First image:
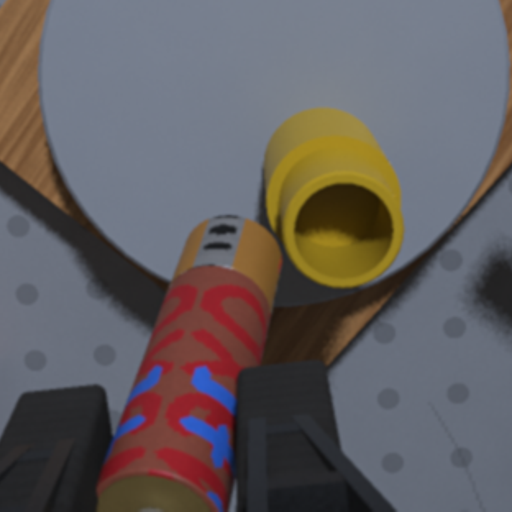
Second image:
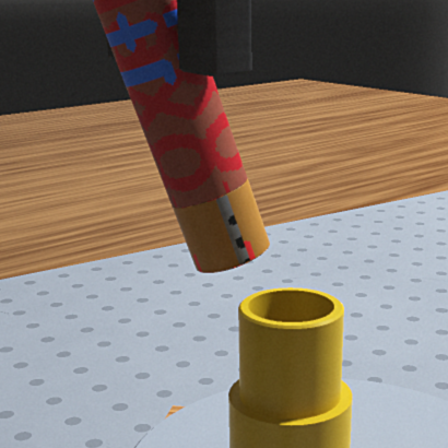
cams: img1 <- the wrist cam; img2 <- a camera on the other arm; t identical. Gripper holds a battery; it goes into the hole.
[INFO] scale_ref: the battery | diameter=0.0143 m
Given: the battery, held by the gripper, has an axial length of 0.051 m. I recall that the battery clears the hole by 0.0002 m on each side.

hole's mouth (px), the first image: (343, 231)
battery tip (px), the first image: (233, 256)
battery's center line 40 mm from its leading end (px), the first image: (175, 454)
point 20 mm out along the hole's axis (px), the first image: (358, 275)
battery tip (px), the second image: (233, 257)
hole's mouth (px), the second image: (291, 305)
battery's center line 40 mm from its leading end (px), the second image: (154, 38)
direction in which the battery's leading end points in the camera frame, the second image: [0.32, 0.88, 0.37]
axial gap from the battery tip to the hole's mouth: 4.3 mm
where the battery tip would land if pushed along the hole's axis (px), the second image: (233, 279)
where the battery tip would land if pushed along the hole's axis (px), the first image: (233, 247)

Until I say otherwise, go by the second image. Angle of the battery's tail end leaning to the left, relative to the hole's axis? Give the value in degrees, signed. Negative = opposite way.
18

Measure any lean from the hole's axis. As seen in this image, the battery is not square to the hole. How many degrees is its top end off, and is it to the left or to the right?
18 degrees, to the left

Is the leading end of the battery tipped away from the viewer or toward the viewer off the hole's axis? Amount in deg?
0 degrees

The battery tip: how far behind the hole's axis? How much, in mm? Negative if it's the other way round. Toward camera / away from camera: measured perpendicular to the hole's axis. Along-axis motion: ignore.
13.1

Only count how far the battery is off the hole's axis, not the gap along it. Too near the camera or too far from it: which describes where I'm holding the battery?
Too far from it.
